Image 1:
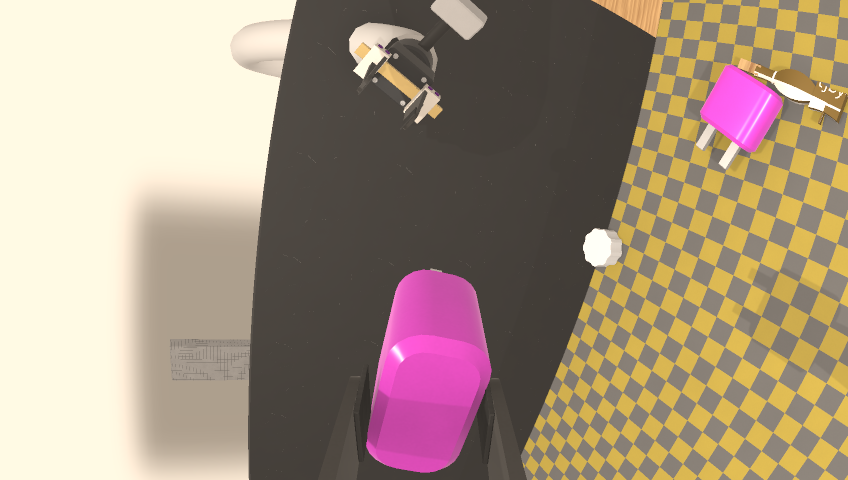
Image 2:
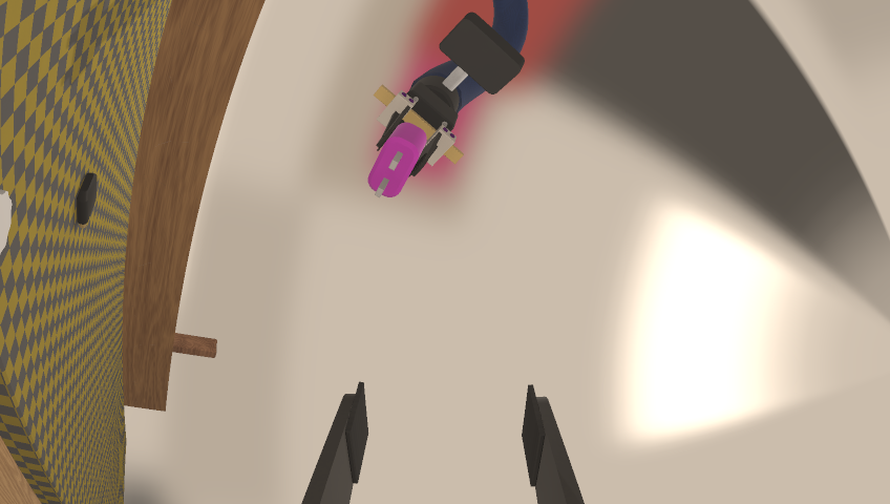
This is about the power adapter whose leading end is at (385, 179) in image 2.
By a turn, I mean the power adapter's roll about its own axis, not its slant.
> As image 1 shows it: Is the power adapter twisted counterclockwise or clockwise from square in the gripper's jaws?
clockwise
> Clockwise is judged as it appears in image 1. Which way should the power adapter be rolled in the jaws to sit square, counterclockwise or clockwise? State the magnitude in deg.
counterclockwise, 12.8°
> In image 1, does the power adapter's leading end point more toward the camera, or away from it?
away
